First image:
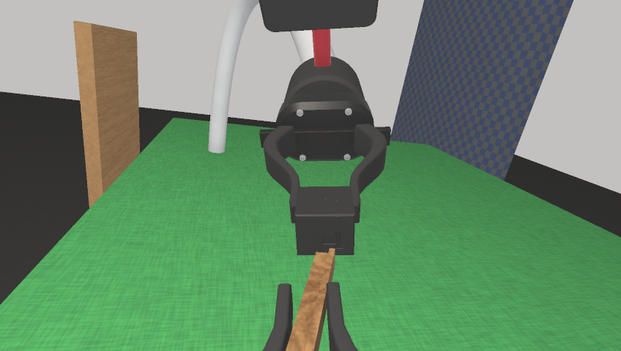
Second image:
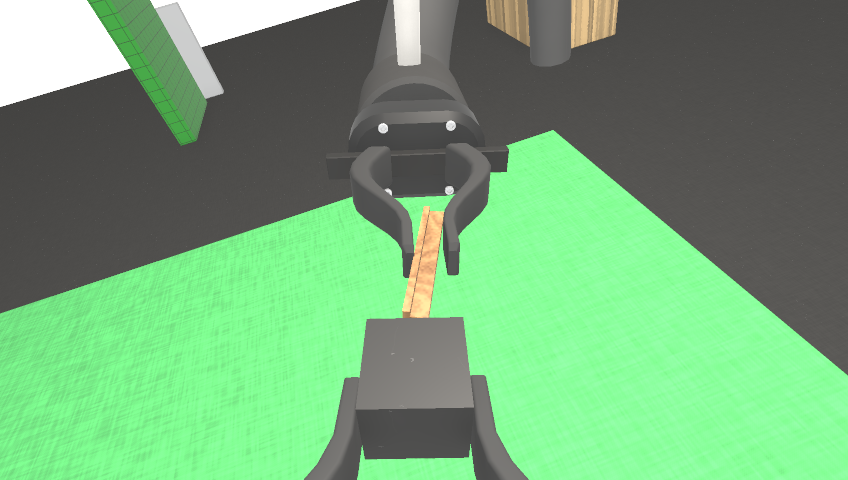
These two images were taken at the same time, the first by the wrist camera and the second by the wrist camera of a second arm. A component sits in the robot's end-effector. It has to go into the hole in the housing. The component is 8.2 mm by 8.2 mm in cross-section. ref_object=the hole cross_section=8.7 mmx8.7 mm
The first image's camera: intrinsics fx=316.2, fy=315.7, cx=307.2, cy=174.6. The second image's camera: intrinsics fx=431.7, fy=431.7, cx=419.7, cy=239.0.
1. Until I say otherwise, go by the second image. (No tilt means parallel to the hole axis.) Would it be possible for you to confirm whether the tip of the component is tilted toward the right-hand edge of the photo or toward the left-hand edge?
It is tilted toward the left-hand edge.
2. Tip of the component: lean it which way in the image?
Right
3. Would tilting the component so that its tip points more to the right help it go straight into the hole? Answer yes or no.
yes
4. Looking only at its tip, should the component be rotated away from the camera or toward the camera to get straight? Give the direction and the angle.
Toward the camera, 6°
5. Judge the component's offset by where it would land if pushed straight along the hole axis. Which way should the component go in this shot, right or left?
It should go left.
